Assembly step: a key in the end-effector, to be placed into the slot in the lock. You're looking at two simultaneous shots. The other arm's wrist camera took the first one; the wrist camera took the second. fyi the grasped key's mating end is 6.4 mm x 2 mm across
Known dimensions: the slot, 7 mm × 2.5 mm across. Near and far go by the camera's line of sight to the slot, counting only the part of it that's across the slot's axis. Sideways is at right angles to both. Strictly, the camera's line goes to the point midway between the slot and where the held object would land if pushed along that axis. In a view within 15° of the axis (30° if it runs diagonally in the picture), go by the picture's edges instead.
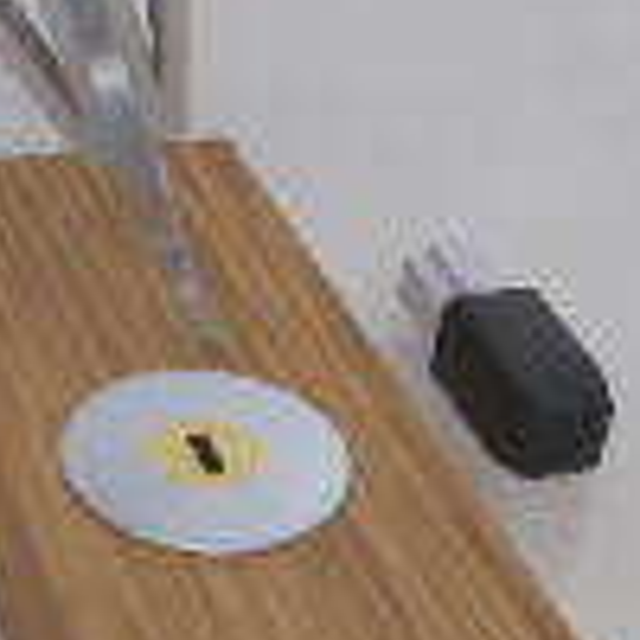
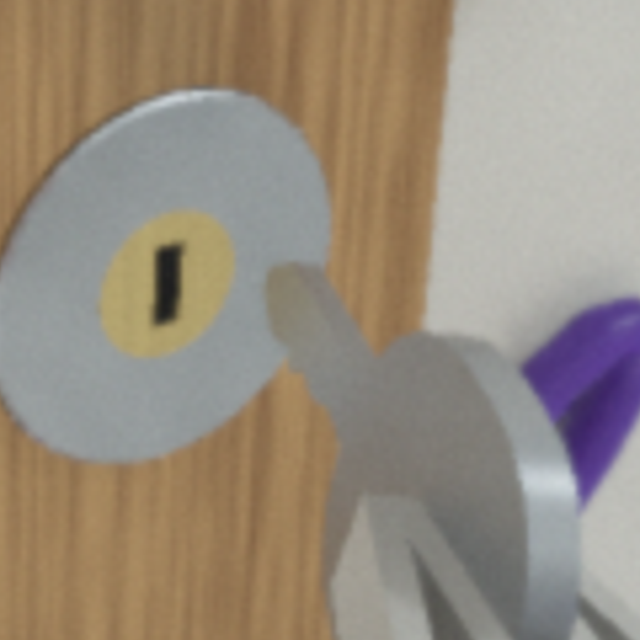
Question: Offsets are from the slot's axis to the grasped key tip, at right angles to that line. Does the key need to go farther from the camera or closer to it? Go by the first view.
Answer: Closer to the camera, by 5.3 mm.

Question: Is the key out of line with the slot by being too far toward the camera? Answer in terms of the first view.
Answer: No

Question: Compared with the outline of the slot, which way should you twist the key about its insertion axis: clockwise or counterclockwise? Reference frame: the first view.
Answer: Twist it counterclockwise.

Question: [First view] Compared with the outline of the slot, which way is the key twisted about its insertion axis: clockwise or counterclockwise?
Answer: It's twisted clockwise.

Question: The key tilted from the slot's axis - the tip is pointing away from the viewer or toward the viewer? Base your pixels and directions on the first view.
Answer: away

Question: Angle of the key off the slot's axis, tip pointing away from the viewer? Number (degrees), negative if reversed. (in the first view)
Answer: 14

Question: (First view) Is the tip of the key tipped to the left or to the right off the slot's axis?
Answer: right
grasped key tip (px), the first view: (203, 333)
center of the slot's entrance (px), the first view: (205, 453)
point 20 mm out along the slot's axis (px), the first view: (224, 295)
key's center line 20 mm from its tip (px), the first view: (154, 193)
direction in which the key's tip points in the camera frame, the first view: [0.26, 0.57, 0.78]
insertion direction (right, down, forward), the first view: [-0.07, 0.75, 0.66]
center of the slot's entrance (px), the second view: (167, 284)
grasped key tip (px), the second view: (280, 278)
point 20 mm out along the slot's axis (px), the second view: (350, 398)
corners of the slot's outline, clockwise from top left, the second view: (155, 247), (183, 240), (178, 320), (151, 328)
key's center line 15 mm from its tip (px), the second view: (350, 399)
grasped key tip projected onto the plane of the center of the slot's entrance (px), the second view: (176, 218)
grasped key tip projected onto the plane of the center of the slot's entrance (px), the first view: (193, 422)

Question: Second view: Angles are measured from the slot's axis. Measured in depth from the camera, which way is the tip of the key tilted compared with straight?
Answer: Away from the camera
